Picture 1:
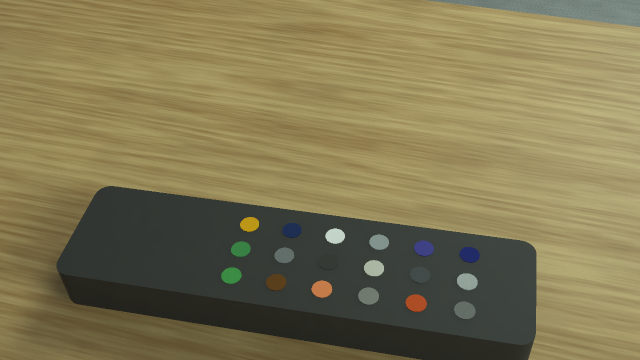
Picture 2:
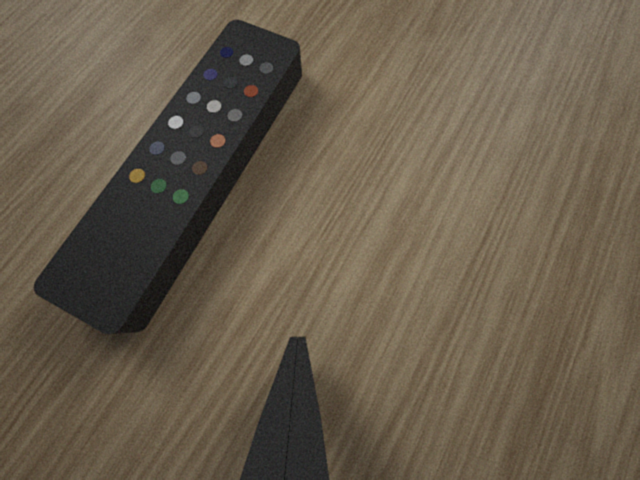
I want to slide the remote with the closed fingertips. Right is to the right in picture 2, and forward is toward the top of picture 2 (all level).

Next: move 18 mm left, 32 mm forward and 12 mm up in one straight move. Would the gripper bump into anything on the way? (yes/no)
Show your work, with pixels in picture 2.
Path of the gripper's tip: (298, 351) to (254, 269)
Height above the table: 9 mm to 20 mm
Nothing is in the way.
Answer: no

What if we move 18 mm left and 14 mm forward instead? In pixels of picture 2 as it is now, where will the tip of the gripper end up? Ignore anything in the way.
(257, 316)

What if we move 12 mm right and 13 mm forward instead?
(327, 318)

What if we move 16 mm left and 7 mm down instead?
(263, 349)
